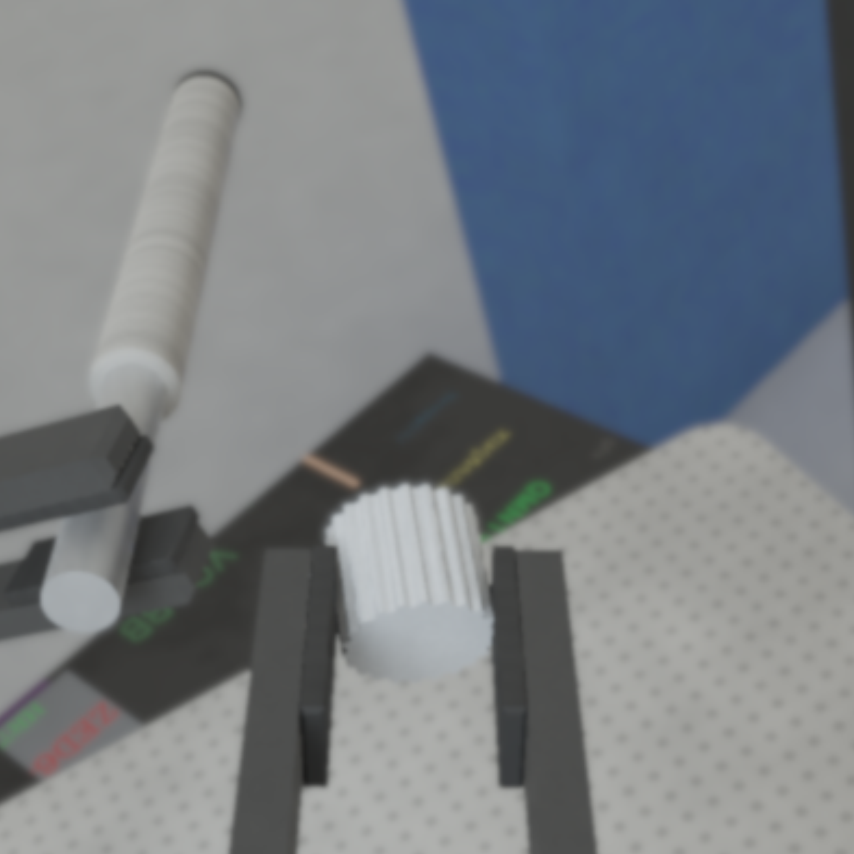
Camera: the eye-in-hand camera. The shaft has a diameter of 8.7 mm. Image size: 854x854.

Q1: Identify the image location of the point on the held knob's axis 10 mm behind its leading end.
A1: [414, 611]

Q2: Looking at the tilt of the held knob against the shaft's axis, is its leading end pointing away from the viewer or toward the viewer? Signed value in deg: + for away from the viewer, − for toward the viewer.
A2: -18

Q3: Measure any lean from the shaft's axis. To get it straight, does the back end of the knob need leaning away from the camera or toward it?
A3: Toward the camera

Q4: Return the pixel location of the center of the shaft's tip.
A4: [80, 602]

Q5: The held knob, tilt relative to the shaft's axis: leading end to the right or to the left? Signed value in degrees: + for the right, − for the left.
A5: -11

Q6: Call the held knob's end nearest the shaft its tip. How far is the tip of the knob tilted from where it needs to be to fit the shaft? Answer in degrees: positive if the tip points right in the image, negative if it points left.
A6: -11°

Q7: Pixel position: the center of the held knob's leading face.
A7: [401, 529]

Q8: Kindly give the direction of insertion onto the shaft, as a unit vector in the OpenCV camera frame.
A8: [0.00, -0.58, 0.82]

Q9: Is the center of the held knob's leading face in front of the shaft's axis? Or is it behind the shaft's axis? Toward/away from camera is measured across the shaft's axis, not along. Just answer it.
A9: In front

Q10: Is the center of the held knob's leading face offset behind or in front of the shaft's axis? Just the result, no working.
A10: In front

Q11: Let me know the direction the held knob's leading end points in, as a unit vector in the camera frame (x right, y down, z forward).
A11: [-0.14, -0.81, 0.57]

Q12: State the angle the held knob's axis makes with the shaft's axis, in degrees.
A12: 21
